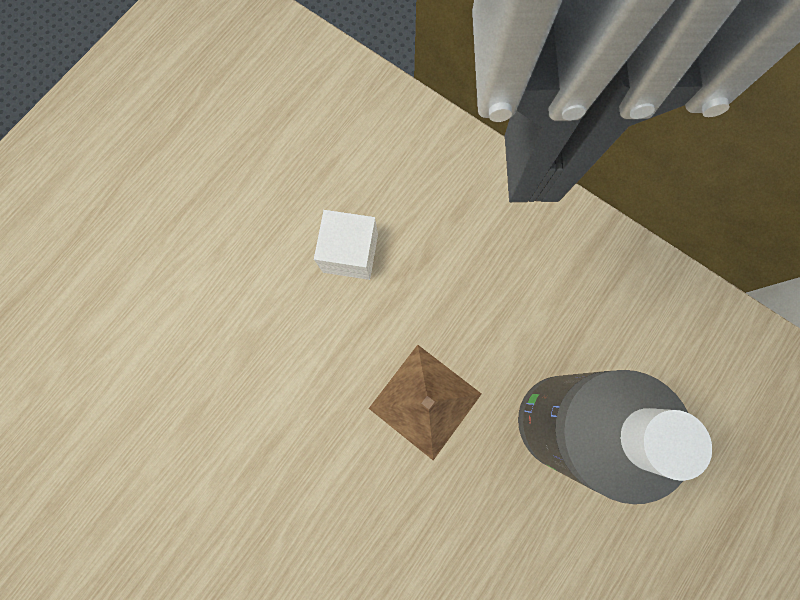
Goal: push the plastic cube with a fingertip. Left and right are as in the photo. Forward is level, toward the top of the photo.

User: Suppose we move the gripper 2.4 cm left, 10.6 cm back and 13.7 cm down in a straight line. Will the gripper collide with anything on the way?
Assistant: No.
